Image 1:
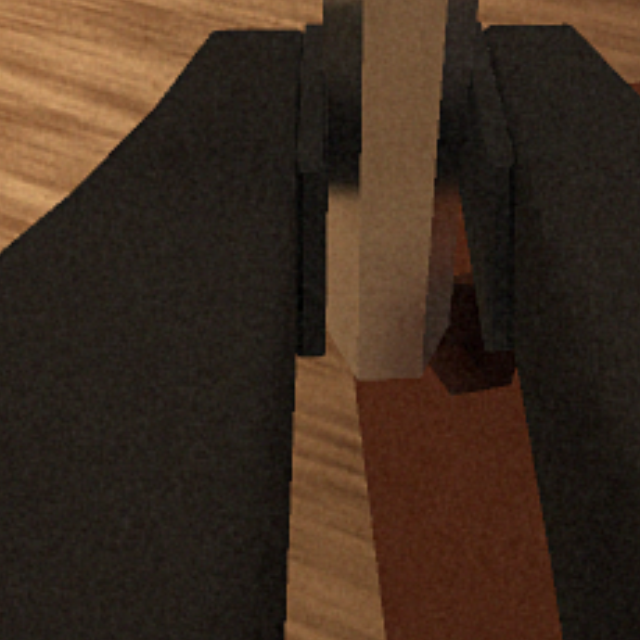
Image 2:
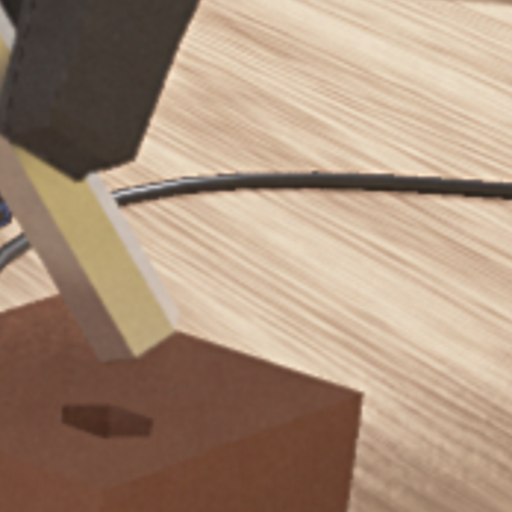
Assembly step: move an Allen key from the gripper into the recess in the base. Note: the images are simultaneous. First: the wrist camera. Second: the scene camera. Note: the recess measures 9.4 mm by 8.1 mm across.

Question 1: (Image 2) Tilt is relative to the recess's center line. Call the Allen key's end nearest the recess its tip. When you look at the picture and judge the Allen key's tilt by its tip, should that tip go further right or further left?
The tip should go further left.
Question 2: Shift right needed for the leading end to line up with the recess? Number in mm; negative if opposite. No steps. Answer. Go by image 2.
-2.3
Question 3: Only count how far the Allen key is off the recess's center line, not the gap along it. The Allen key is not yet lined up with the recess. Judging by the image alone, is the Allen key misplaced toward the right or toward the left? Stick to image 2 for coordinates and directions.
Toward the right
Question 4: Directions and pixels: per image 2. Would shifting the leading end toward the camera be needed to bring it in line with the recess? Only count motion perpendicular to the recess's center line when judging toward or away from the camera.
no
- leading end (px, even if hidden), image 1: (387, 330)
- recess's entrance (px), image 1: (471, 331)
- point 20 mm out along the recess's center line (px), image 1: (362, 326)
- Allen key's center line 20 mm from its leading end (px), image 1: (394, 169)
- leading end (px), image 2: (142, 341)
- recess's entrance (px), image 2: (106, 420)
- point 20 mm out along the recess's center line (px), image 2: (131, 211)
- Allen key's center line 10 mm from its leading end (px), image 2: (88, 248)
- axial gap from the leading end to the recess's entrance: 8.7 mm
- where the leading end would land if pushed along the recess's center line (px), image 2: (131, 431)
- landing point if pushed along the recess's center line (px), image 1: (433, 332)
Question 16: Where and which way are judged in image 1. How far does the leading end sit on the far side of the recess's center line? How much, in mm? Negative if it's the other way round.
3.1
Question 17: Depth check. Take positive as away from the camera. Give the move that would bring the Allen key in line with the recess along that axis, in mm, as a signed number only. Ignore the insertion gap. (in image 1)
-3.1
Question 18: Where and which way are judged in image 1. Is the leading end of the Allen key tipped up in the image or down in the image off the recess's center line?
down
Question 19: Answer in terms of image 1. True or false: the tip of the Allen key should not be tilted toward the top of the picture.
False
